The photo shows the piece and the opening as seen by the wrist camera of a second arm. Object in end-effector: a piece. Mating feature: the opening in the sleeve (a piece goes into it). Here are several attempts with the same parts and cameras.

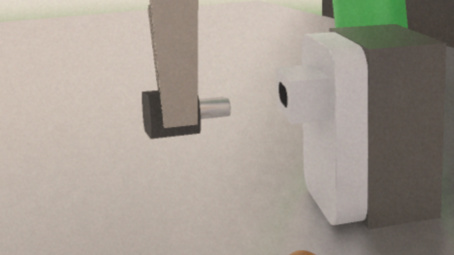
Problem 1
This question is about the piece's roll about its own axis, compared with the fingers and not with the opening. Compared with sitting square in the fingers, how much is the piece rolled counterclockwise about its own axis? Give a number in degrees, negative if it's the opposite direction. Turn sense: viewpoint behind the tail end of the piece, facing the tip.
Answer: 0

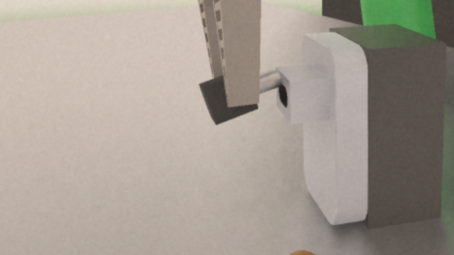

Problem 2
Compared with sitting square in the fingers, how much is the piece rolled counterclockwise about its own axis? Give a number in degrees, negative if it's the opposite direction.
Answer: 0

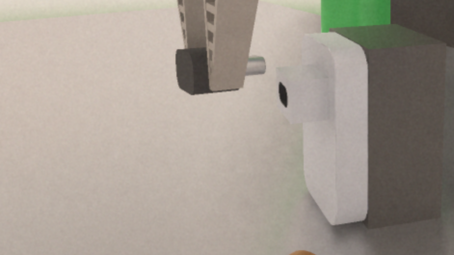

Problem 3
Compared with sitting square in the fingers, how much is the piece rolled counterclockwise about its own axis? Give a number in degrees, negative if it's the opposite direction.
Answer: 8

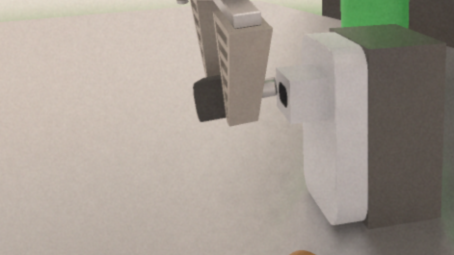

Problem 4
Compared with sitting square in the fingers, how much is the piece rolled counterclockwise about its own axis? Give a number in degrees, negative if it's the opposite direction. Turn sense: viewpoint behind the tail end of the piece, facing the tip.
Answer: 23

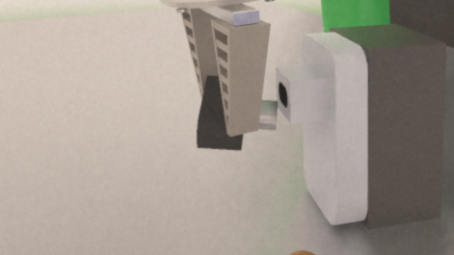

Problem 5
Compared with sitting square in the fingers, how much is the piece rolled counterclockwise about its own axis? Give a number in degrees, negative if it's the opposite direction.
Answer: -30

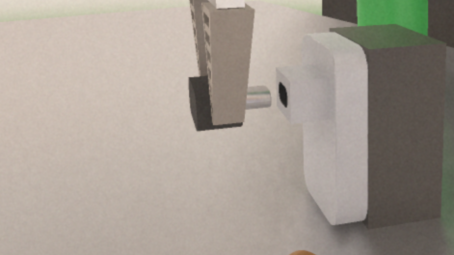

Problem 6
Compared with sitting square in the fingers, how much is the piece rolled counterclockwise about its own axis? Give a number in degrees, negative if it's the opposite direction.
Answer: 0

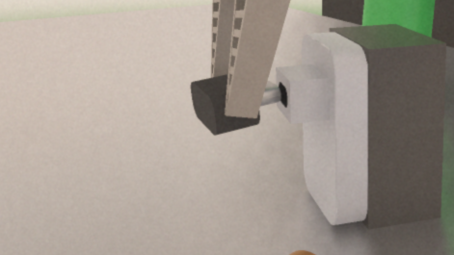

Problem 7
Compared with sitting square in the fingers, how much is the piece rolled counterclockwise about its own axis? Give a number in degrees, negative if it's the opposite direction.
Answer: -9

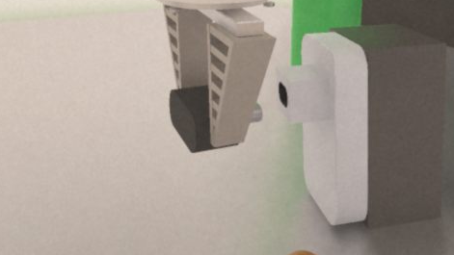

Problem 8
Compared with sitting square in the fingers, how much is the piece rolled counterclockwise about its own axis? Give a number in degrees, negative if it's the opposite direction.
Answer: -3
